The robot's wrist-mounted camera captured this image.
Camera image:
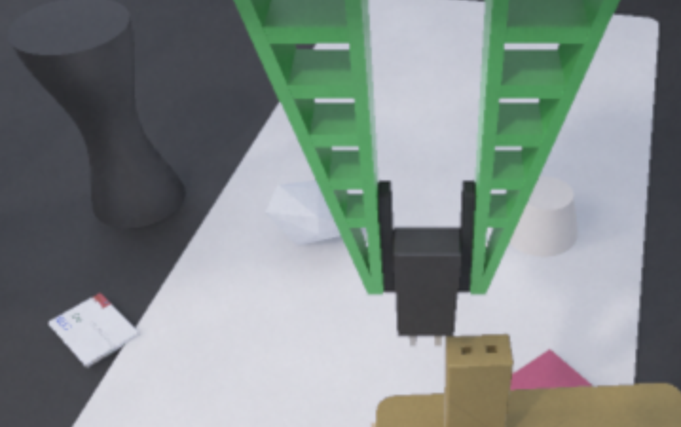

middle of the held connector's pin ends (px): [425, 343]
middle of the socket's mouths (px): [479, 348]
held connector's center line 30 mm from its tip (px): [427, 251]
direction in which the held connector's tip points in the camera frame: [-0.01, 0.47, 0.88]
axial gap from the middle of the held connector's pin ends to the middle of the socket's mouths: 0.03 cm
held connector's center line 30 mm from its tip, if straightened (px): [423, 230]
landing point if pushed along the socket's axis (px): [425, 344]

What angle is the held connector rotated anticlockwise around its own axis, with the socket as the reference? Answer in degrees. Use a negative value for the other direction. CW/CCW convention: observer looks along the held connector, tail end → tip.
-3

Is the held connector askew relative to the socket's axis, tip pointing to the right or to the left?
left

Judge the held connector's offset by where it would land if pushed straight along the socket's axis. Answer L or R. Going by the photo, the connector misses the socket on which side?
L

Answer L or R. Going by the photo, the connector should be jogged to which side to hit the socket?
R

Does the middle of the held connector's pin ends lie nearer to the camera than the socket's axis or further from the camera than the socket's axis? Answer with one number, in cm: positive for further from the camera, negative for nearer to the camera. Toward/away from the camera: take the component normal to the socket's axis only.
0.09

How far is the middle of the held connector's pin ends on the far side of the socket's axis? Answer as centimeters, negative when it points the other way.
0.09

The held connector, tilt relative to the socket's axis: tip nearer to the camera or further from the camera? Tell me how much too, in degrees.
further, 9 deg

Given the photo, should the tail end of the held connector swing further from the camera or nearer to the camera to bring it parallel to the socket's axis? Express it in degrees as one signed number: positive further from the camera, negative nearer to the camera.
9
